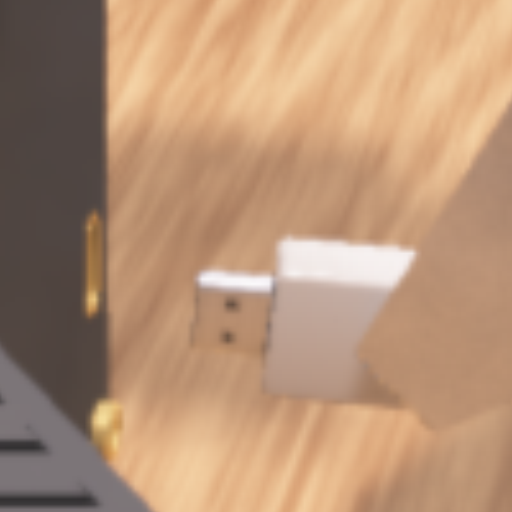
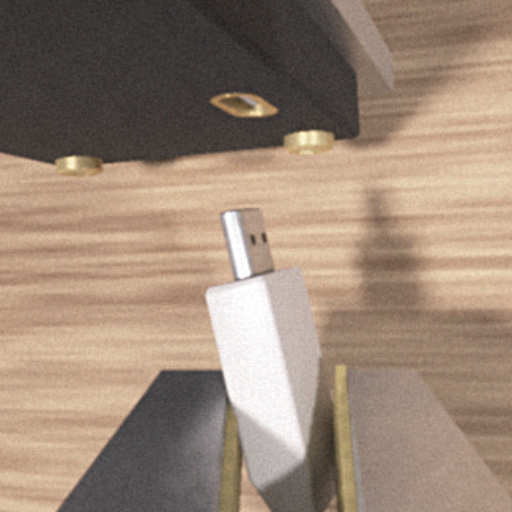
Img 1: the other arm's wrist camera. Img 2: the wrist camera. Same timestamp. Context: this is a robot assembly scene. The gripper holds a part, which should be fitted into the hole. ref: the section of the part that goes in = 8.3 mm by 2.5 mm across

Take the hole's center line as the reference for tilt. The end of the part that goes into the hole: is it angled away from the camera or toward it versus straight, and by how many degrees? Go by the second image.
Toward the camera, 1.6°
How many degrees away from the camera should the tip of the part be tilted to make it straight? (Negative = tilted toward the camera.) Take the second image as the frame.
1.6°
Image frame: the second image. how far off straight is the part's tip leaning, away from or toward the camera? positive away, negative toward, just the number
-1.6°
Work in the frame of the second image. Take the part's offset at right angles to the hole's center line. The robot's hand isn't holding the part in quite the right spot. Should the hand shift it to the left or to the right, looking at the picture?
It should shift it to the right.
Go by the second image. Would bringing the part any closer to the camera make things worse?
No
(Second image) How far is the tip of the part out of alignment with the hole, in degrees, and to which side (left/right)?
10.0 degrees, left
